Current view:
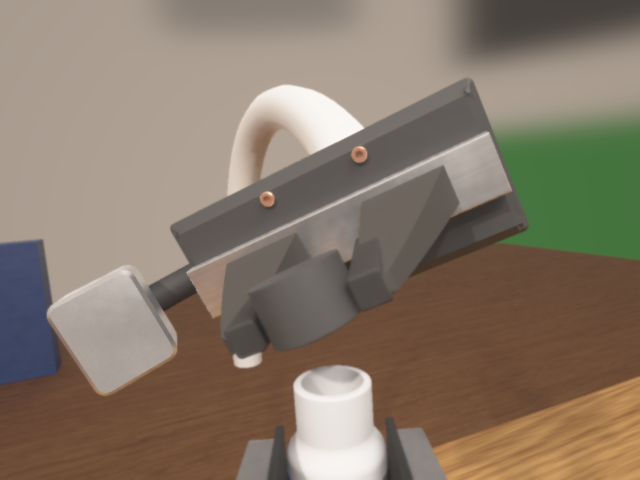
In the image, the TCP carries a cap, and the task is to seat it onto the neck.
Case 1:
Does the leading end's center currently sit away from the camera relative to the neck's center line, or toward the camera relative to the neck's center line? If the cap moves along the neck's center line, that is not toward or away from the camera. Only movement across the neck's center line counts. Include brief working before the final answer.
Leading end at (319, 326), neck at (332, 380)
Gap along the axis ≈ 11.3 mm
Pushed straight on, it lands at (322, 379)
Its miss has a component of 2.3 px away from the camera
Scale that way ≈ 2.15 px/mm
Offset = 2.3 / 2.15 = 1.1 mm
Final answer: away
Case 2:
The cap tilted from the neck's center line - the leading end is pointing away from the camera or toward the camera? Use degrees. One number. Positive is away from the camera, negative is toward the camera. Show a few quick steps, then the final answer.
If it were straight, the cap would be seen about 72° from end-on
It's seen about 78° from end-on
Its tail end leans 78 - 72 = 6° away from the camera, so its leading end points toward the camera
Final answer: -6
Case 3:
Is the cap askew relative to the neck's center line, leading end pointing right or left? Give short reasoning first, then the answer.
Leading end at (319, 326)
10 mm back along its center line: (298, 282)
If it were straight, that would be at (316, 278)
The difference has a component of 18.2 px left
At about 4.97 px/mm, that's 18.2 / 4.97 = 3.7 mm
Its tail end leans asin(3.7 / 10) = 22° that way, so its leading end points right
Final answer: right
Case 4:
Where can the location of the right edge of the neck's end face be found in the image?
(370, 378)
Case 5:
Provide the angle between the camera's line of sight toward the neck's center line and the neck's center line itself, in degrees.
65°
